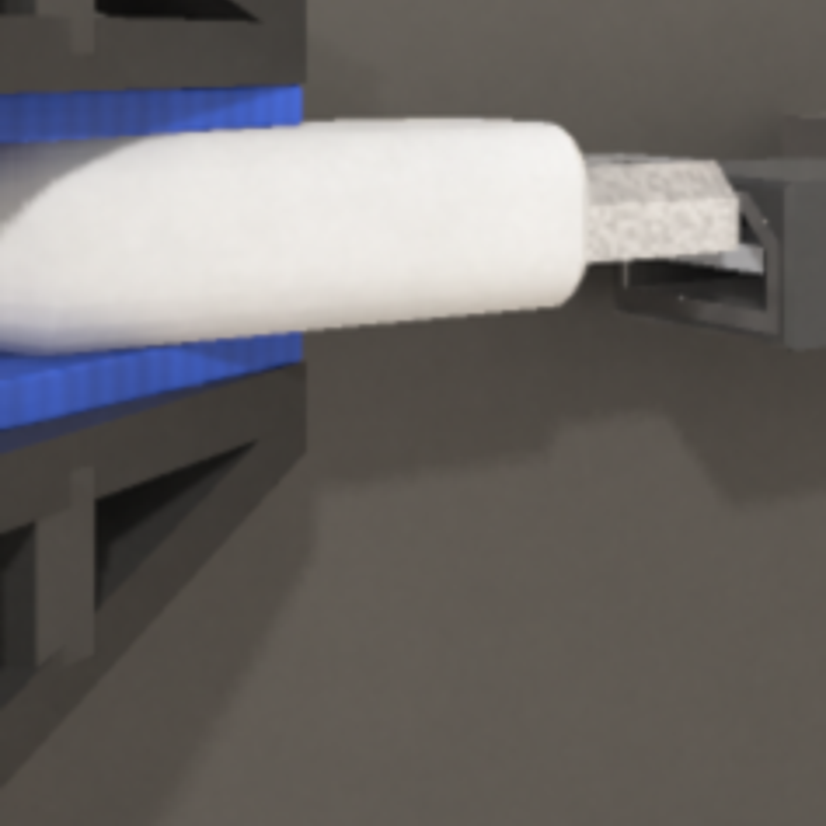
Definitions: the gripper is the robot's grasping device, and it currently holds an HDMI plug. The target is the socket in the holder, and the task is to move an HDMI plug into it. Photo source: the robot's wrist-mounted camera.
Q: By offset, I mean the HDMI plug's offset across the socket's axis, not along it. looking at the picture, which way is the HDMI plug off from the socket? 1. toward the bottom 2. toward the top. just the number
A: 2

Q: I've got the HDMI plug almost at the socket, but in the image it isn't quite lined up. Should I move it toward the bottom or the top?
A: bottom
